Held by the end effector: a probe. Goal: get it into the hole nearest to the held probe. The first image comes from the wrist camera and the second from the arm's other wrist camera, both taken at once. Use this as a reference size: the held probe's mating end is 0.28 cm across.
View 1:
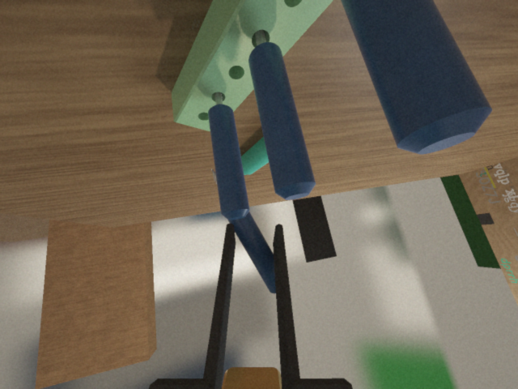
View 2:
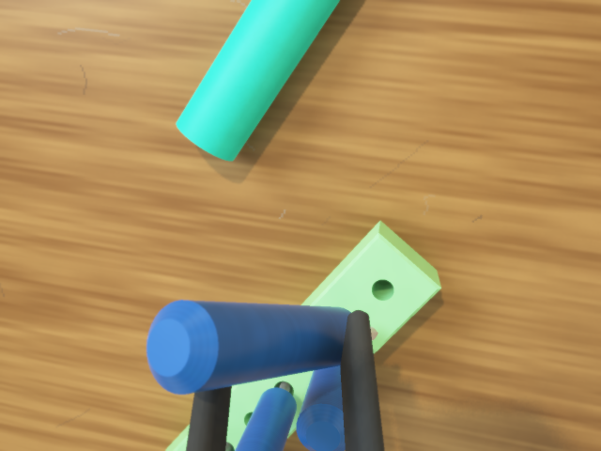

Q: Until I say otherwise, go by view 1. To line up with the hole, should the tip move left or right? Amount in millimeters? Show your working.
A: Tip at (211, 169), hole at (204, 116)
Gap along the axis ≈ 25.5 mm
Pushed straight in, it lands at (205, 115)
Its miss has a component of 0.8 px right
Scale that way ≈ 2.33 px/mm
Offset = 0.8 / 2.33 = 0.3 mm
Answer: left, 0.3 mm
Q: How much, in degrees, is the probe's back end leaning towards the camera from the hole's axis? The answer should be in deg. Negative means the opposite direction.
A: -16
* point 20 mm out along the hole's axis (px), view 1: (209, 157)
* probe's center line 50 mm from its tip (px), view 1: (269, 268)
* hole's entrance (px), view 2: (382, 290)
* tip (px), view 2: (377, 333)
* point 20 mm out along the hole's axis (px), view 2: (380, 320)
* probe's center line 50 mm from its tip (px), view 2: (230, 343)
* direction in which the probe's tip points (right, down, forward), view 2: [0.48, 0.15, 0.87]
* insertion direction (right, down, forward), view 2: [0.17, -0.20, 0.96]
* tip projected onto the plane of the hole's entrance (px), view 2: (380, 292)
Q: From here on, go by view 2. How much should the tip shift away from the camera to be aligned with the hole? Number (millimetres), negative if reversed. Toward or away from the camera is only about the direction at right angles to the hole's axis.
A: -0.6
